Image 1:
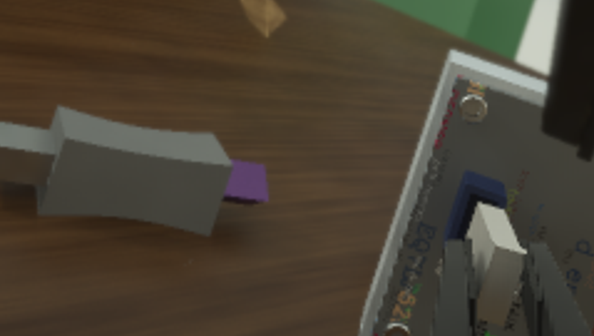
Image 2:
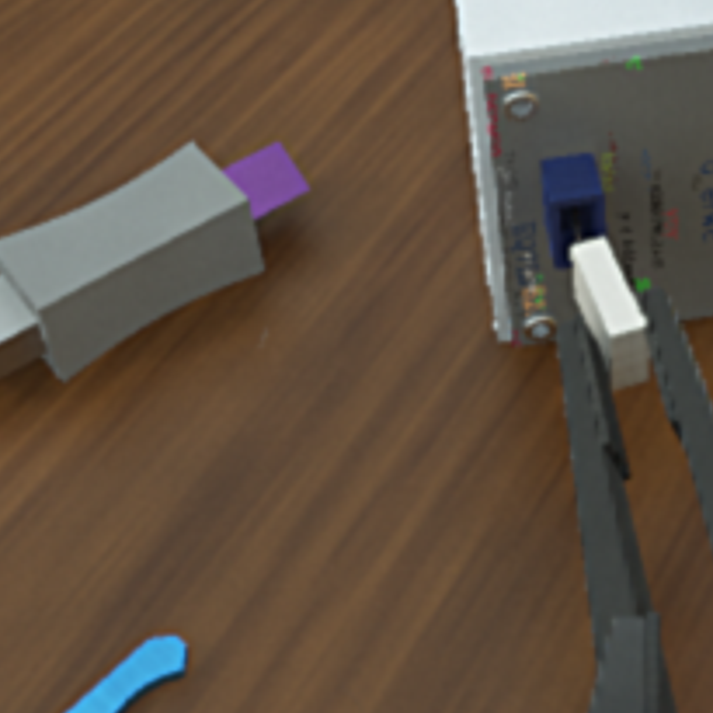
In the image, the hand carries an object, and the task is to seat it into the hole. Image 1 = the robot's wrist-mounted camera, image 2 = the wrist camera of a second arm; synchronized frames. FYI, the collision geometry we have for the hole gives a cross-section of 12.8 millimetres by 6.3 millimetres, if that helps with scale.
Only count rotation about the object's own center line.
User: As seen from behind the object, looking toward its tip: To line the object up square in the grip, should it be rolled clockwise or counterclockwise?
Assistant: counterclockwise
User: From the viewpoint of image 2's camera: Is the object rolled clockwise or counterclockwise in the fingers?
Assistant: clockwise
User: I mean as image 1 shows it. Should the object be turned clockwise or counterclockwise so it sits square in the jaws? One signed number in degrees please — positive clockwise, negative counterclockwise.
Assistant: -18
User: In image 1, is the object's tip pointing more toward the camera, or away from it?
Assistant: away
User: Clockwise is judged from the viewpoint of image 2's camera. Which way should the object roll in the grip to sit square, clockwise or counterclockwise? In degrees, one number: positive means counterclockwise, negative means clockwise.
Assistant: 18
